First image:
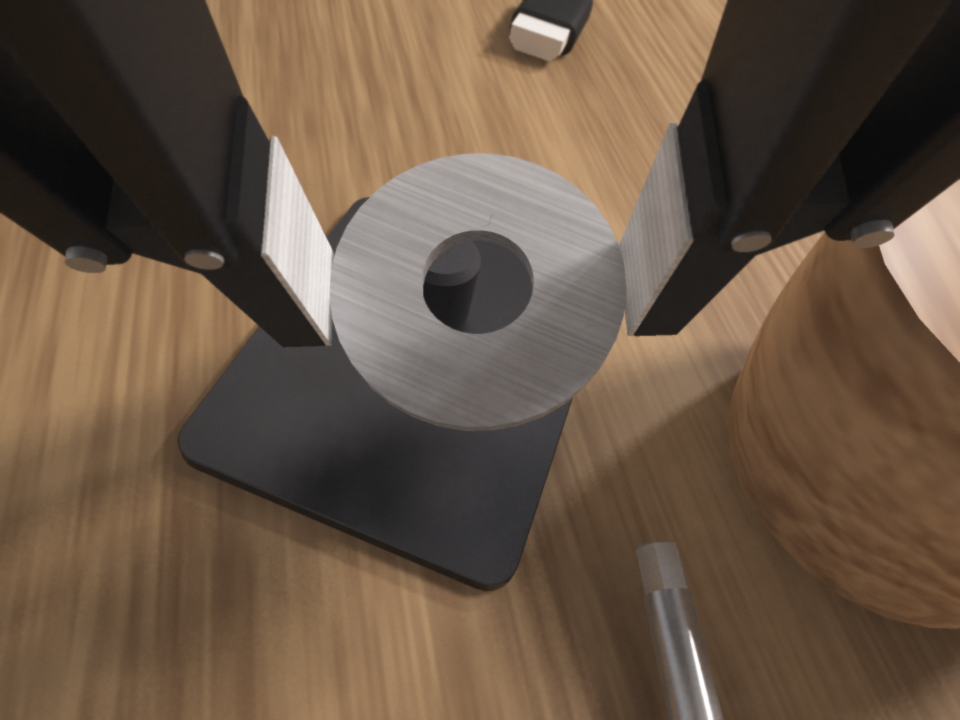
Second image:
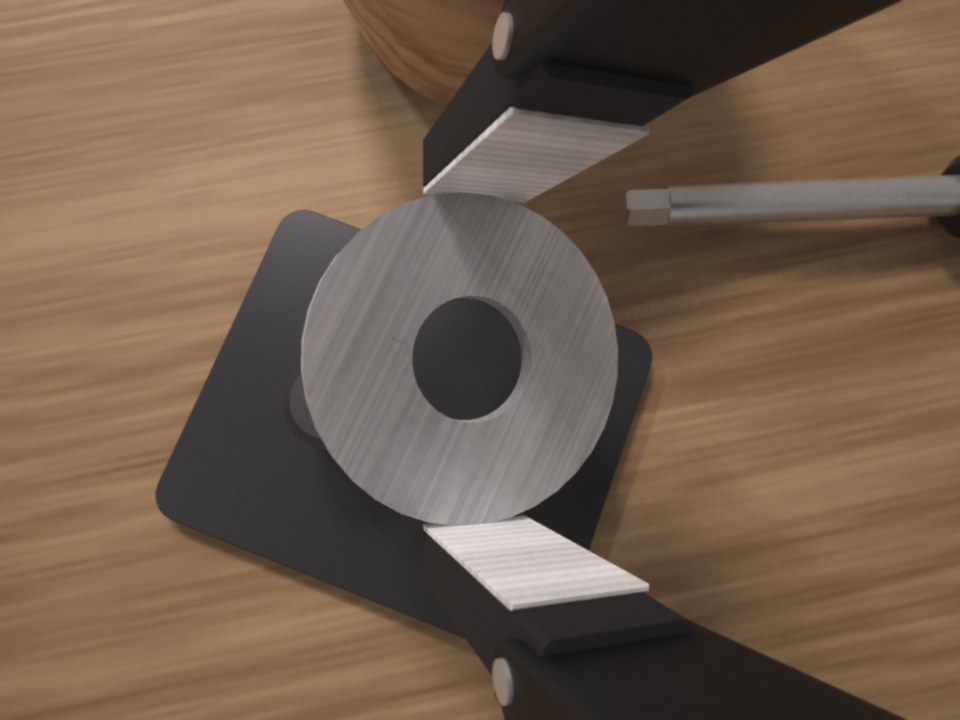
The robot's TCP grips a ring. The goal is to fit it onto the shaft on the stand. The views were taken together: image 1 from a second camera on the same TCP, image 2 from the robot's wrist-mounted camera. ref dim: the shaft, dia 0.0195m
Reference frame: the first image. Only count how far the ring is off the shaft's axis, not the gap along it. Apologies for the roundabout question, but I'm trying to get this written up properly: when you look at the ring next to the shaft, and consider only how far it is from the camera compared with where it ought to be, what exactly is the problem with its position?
It's too close to the camera

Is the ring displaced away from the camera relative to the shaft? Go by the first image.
No

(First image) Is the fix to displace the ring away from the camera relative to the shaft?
Yes

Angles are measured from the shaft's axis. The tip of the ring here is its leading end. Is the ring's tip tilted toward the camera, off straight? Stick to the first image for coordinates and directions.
No.

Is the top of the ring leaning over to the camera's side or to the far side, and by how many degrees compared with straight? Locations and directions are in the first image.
To the camera's side, 20 degrees.

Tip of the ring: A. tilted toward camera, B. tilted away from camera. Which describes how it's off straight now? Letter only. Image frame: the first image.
B

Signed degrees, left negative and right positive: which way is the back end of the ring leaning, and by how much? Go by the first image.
-7°

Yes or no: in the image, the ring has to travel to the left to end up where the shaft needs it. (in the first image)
Yes

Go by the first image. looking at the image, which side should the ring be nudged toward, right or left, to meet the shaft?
left

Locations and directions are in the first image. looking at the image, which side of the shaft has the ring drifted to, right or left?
right
